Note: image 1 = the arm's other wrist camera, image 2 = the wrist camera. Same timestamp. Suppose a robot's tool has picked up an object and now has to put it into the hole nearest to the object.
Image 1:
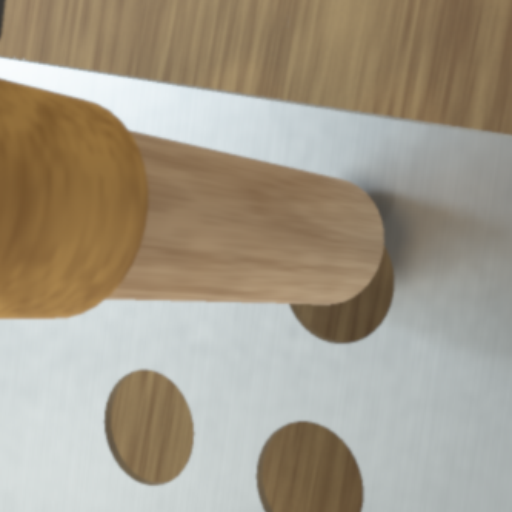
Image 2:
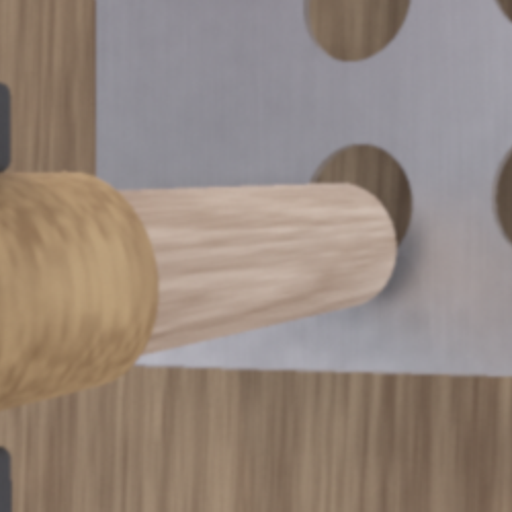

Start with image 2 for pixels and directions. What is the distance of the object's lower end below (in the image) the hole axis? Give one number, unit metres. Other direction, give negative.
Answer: +0.0063
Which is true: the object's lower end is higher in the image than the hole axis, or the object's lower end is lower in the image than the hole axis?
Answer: Lower
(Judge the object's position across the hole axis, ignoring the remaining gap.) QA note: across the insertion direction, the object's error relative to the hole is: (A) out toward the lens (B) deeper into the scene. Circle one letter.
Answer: A
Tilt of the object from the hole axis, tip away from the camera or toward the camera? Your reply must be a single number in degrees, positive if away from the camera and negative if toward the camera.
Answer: +1
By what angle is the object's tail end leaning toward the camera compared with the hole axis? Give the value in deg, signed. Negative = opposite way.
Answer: +1
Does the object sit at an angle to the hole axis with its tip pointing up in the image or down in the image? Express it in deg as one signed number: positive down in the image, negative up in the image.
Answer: -7
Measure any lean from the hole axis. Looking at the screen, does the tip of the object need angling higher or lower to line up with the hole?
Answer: Lower
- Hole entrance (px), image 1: (337, 279)
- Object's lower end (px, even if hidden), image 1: (332, 241)
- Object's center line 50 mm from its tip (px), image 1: (118, 214)
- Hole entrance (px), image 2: (356, 206)
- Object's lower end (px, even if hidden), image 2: (346, 245)
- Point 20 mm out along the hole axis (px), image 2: (287, 195)
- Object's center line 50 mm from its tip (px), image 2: (132, 273)
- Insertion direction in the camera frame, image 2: [0.49, 0.00, 0.87]
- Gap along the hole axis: 0.0035 m
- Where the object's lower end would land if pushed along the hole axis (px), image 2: (357, 246)
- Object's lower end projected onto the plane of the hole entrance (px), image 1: (343, 240)
